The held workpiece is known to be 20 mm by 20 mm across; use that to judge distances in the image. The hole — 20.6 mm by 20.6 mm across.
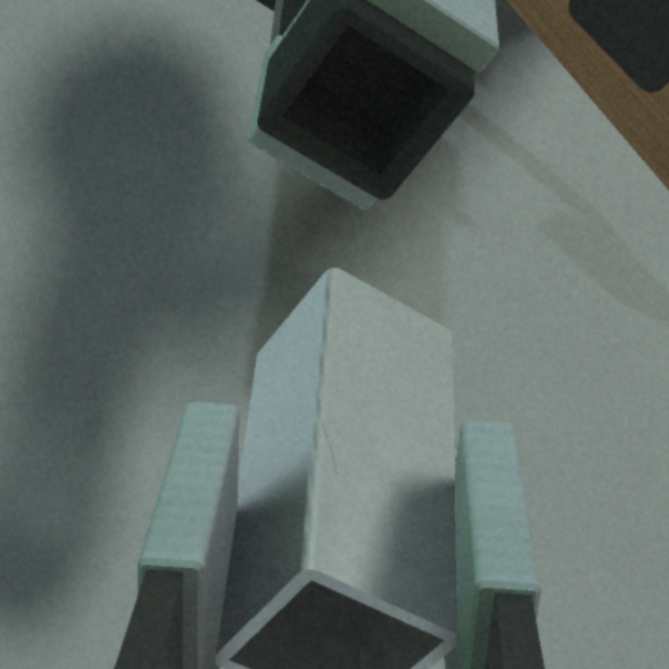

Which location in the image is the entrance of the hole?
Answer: [364, 109]

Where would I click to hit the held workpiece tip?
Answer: [353, 346]

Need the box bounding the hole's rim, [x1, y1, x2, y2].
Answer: [281, 30, 449, 181]

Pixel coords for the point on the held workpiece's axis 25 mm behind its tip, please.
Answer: [345, 479]

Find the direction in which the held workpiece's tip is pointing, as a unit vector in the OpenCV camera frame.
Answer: [0.04, -0.67, 0.74]

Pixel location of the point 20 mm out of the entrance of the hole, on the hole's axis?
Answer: [360, 173]

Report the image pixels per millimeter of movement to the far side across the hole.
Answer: 5.2

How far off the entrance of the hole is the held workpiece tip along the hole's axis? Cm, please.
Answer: 5.99 cm

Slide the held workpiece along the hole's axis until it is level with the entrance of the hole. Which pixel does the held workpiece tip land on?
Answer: [367, 120]

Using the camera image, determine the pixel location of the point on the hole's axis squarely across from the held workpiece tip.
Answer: [350, 333]

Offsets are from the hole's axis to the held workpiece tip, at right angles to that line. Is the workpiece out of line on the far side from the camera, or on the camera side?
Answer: On the far side from the camera, 2.2 mm.

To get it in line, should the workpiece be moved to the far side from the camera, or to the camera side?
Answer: To the camera side, 2.2 mm.

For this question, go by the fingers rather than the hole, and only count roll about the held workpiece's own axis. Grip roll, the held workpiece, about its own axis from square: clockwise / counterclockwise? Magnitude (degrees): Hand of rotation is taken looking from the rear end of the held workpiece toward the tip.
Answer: Clockwise, 31°

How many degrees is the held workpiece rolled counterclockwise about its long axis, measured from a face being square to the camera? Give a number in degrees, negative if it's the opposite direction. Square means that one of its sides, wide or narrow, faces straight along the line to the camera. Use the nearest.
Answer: -31

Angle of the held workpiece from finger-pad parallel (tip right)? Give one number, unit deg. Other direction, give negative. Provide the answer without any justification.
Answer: 0

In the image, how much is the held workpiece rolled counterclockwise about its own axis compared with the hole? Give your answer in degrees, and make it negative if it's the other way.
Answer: 0

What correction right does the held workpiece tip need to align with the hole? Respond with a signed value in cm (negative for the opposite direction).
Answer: -0.05

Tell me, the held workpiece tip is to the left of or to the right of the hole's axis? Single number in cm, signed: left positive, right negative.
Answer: -0.05
